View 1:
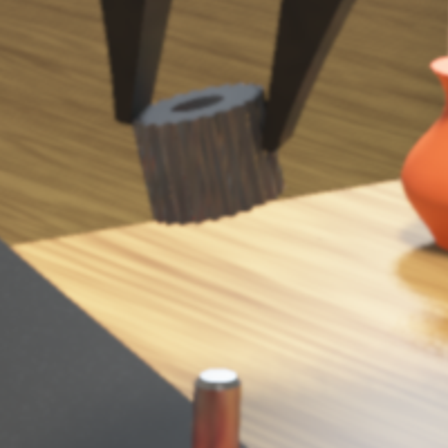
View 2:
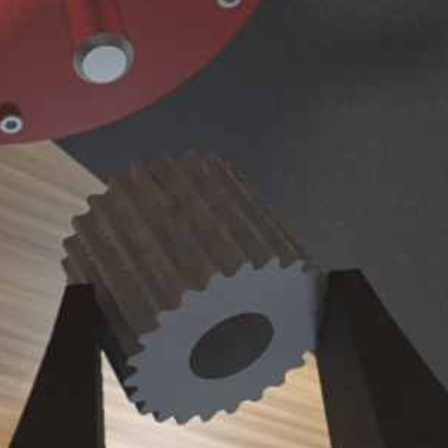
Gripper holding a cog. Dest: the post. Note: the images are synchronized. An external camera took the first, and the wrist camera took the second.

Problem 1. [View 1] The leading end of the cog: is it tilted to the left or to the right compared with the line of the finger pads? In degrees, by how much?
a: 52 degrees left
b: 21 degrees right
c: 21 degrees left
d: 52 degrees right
b

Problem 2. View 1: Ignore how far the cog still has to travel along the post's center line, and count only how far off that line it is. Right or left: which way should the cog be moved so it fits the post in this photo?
right

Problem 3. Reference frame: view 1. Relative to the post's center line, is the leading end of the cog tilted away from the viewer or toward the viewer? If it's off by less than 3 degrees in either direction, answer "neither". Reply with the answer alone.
neither

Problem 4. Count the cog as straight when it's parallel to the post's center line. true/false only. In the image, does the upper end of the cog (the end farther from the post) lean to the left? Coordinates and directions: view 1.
true

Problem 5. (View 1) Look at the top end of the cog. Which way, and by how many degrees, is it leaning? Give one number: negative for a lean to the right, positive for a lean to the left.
+14°

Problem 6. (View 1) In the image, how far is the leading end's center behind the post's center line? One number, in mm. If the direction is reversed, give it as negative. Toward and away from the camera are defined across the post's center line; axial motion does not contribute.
3
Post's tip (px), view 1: [218, 375]
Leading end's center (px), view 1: [219, 203]
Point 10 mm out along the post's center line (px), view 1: [219, 329]
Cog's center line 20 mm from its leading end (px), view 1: [199, 113]
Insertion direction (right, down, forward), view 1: [-0.05, 1.00, 0.08]
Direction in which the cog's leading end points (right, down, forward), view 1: [0.20, 0.97, 0.12]
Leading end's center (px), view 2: [156, 233]
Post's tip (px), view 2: [104, 64]
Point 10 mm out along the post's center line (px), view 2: [114, 102]
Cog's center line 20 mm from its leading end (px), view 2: [223, 335]
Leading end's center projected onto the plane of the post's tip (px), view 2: [115, 73]
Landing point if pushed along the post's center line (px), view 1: [212, 371]
